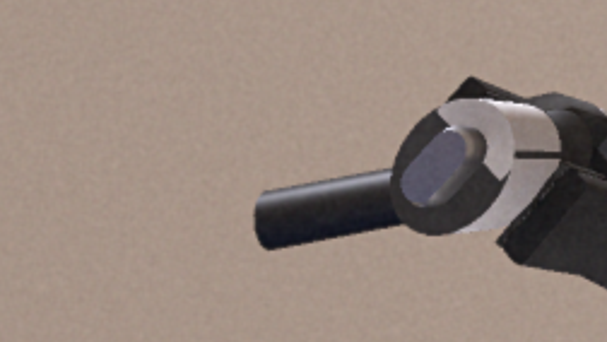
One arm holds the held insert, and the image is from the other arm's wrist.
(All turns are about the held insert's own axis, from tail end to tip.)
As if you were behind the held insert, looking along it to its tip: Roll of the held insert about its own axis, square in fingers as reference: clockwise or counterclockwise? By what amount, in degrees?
counterclockwise, 5°

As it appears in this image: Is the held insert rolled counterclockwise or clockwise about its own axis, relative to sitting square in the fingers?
clockwise

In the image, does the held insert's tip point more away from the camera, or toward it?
toward

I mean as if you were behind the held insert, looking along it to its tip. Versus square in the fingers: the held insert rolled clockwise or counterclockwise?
counterclockwise
